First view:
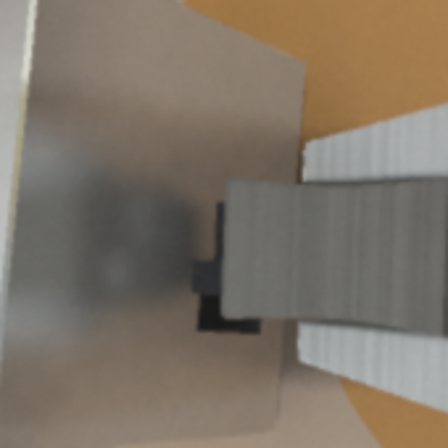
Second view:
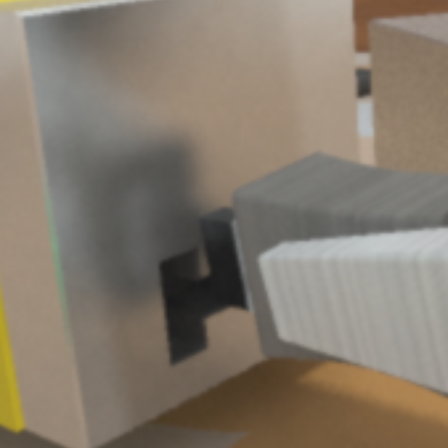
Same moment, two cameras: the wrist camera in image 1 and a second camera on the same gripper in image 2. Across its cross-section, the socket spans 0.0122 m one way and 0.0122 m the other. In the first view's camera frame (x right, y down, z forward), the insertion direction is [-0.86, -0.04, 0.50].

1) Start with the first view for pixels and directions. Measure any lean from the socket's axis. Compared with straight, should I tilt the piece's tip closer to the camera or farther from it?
Closer to the camera.

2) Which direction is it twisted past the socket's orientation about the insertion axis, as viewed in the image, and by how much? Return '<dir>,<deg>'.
counterclockwise,5

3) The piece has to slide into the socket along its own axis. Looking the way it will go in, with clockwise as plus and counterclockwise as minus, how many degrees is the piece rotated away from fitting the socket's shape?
-5°

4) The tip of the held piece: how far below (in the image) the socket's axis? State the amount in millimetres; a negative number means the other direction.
-4.0

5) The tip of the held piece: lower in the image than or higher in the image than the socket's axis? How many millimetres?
Higher, 4.0 mm

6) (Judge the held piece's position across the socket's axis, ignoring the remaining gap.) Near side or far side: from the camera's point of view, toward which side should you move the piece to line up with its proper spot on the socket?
Far side

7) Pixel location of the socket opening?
(234, 281)

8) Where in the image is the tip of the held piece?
(222, 247)

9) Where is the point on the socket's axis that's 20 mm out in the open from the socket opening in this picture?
(374, 289)

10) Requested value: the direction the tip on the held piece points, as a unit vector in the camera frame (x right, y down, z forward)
[-0.84, -0.04, 0.55]

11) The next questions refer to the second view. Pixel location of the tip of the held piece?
(237, 244)

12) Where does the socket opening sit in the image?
(205, 297)

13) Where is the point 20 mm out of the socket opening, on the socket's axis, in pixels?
(335, 333)

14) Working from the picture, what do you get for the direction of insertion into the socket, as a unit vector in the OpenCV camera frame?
[-0.79, -0.18, 0.58]

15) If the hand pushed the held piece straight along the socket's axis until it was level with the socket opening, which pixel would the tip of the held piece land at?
(223, 241)

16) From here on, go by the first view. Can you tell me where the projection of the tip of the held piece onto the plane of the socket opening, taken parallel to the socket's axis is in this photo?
(206, 246)

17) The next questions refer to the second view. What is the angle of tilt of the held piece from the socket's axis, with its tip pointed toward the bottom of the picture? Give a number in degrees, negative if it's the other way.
3

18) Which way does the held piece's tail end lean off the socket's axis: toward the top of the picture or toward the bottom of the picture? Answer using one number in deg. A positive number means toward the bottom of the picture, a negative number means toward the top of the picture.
-3
